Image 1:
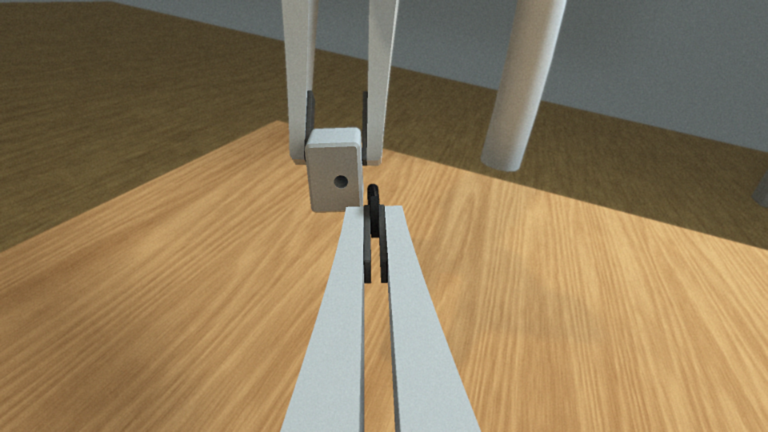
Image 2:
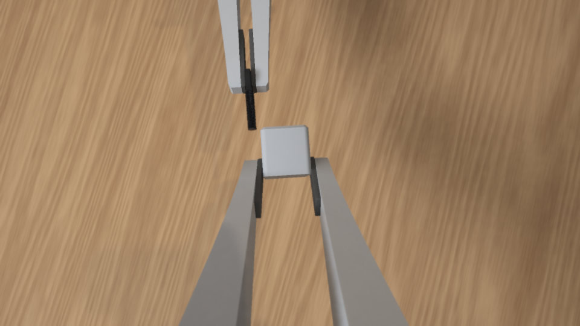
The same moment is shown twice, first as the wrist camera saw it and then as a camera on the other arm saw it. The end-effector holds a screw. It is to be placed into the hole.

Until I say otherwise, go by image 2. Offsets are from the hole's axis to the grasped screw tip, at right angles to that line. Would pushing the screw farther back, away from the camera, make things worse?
Yes
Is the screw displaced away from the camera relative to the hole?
Yes
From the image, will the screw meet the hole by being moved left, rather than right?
No
